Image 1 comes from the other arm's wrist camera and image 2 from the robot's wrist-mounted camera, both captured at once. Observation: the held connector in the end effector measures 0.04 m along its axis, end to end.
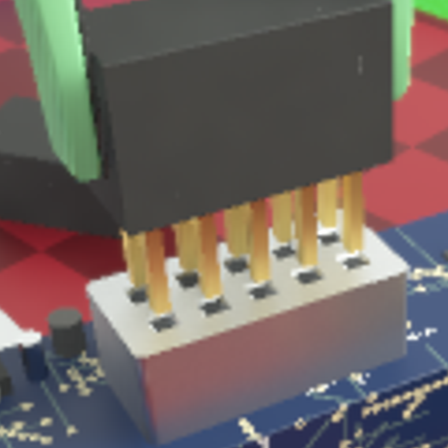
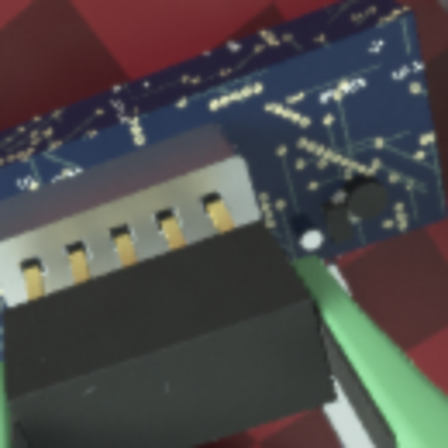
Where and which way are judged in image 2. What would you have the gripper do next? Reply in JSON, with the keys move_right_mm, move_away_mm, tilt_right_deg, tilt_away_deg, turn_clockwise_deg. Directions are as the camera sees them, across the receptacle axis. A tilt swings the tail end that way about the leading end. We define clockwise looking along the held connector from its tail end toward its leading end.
{"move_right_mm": 0.0, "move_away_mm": 0.0, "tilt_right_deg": 0, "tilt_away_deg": 0, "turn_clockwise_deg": 0}
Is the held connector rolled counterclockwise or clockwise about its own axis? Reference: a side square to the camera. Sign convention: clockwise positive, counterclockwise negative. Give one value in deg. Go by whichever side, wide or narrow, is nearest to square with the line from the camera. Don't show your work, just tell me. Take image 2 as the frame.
-2.6
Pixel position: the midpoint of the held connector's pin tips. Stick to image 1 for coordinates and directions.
[248, 264]
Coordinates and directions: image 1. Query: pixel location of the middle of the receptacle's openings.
[250, 276]
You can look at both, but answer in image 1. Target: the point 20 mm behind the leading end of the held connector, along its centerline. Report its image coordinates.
[239, 147]
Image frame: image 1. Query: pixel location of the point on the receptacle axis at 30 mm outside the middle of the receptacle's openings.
[235, 96]
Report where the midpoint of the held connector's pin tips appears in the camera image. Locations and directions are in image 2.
[130, 262]
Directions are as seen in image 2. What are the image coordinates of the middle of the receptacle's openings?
[128, 256]
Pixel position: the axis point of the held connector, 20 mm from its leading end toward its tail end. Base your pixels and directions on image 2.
[149, 323]
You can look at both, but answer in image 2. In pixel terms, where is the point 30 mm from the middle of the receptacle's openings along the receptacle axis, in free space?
[157, 350]
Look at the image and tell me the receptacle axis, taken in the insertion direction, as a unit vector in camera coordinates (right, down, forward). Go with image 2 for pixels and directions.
[-0.02, -0.50, 0.86]
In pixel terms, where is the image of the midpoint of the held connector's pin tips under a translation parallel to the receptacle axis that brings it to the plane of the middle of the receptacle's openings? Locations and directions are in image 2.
[129, 256]
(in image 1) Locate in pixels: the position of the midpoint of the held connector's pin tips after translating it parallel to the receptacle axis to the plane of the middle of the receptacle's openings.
[249, 276]
